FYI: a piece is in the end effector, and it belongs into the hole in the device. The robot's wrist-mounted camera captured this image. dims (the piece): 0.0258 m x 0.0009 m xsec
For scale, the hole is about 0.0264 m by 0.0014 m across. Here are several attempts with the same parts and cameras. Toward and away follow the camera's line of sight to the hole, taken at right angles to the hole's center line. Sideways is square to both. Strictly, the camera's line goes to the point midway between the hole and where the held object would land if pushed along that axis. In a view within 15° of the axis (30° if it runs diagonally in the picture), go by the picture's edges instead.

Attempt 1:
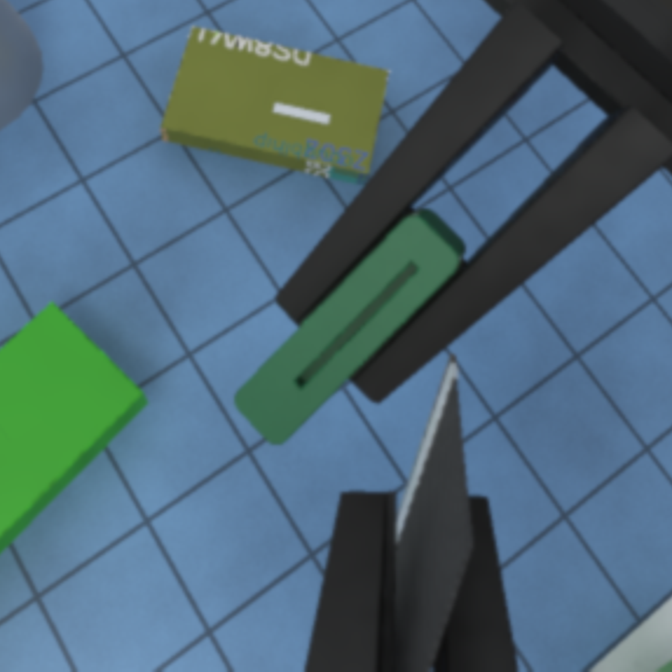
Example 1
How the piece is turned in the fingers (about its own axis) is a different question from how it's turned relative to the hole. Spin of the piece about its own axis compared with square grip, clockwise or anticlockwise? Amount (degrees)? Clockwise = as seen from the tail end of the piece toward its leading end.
Clockwise, 17°

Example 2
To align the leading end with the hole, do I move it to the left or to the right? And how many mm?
Left, 17.1 mm
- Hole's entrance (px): [355, 326]
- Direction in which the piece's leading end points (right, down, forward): [0.08, -0.08, 0.99]

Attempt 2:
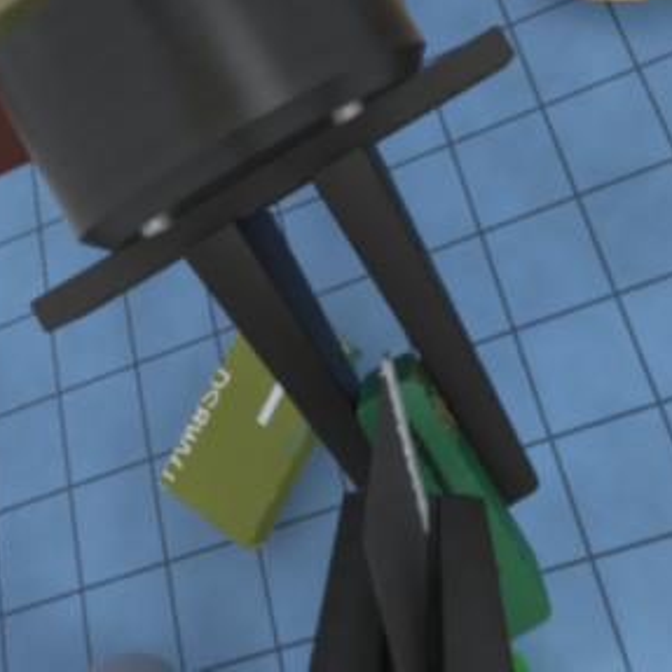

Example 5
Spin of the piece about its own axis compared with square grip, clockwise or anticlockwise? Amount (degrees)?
Anticlockwise, 14°

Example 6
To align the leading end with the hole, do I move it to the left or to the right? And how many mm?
Right, 5.8 mm
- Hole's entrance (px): [451, 499]
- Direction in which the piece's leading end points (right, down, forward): [0.08, -0.08, 0.99]

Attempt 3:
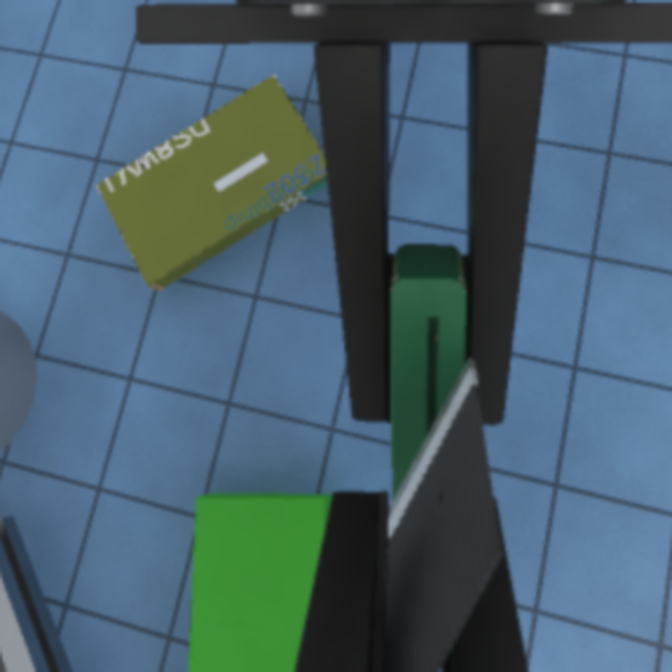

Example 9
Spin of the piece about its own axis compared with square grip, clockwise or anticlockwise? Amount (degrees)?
Clockwise, 27°

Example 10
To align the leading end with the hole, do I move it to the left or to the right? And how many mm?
Right, 0.2 mm
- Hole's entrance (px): [432, 400]
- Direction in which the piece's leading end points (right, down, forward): [0.08, -0.08, 0.99]

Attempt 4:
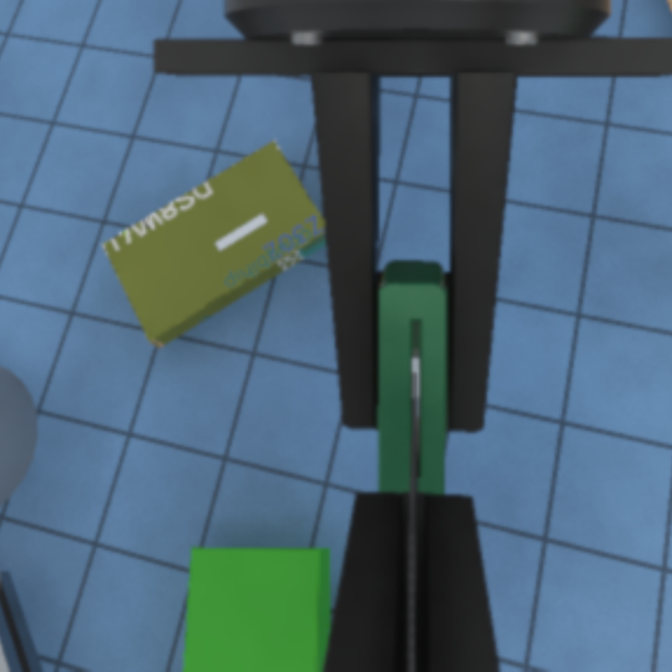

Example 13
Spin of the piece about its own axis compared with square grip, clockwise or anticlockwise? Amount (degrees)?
0°

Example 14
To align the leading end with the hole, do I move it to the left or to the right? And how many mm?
0.0 mm
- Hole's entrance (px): [416, 399]
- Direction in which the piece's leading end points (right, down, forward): [0.08, -0.08, 0.99]

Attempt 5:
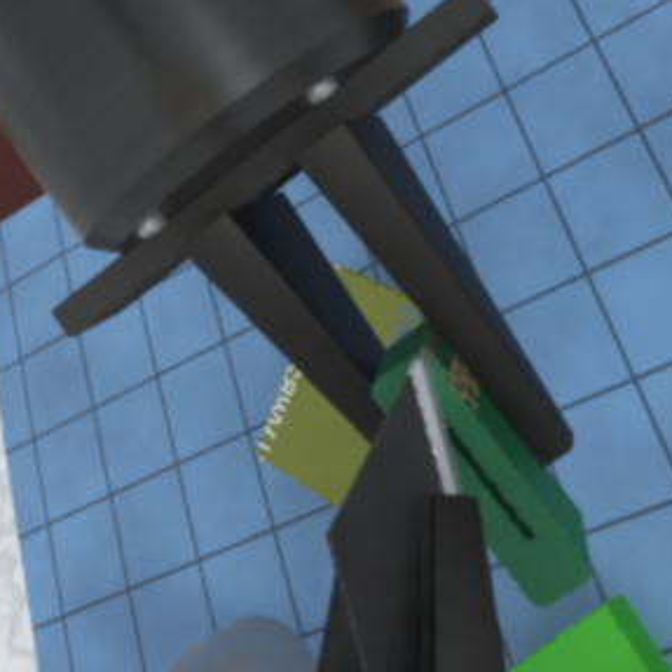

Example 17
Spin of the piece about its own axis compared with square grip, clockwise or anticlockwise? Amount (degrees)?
Anticlockwise, 16°

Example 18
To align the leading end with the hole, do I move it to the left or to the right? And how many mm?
Right, 5.0 mm
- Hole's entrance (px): [476, 468]
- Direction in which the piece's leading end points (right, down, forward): [0.24, -0.09, 0.97]

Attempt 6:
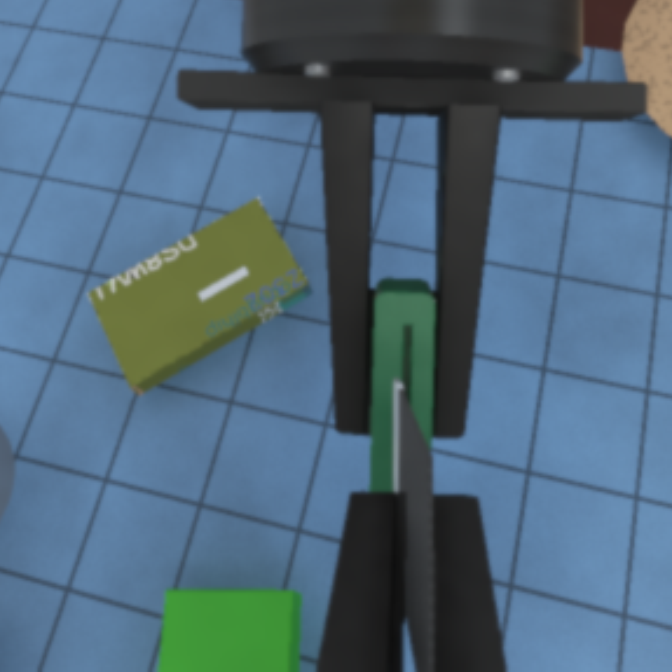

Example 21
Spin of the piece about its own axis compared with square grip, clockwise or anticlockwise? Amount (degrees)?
Anticlockwise, 1°

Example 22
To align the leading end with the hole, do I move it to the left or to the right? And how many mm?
Right, 2.2 mm
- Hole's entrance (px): [406, 399]
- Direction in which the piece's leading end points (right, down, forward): [-0.01, 0.13, 0.99]

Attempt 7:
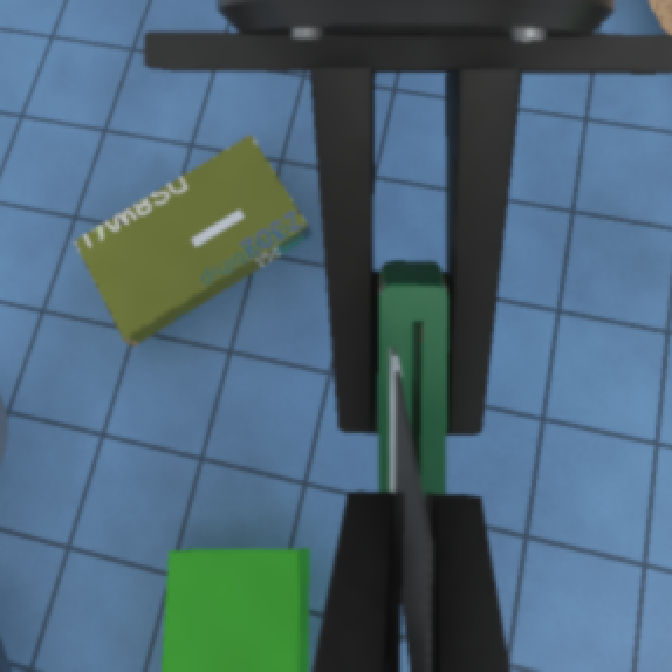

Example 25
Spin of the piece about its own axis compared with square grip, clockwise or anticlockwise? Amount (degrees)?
0°

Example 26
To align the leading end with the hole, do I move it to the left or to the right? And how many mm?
Right, 3.9 mm
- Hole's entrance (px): [416, 403]
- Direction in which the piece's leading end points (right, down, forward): [-0.02, -0.10, 0.99]

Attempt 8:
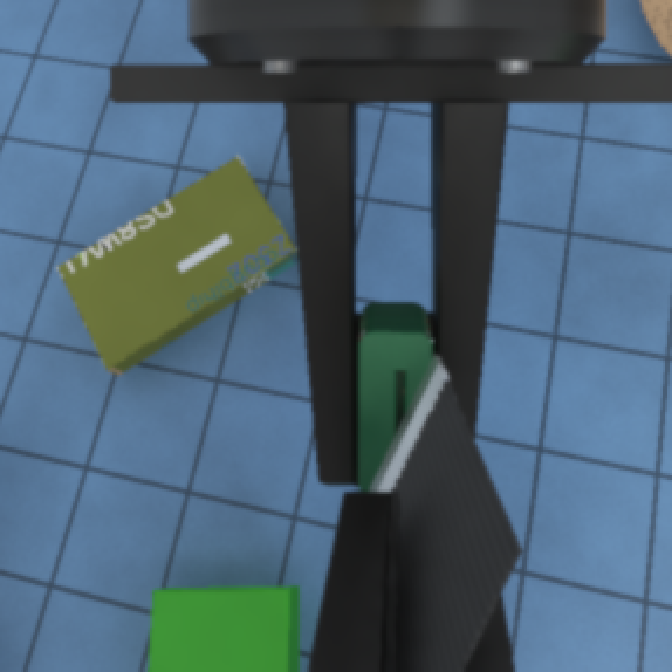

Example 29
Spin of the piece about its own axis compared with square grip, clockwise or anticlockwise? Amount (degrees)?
Clockwise, 25°
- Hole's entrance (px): [399, 457]
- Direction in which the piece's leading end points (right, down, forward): [-0.05, -0.09, 0.99]
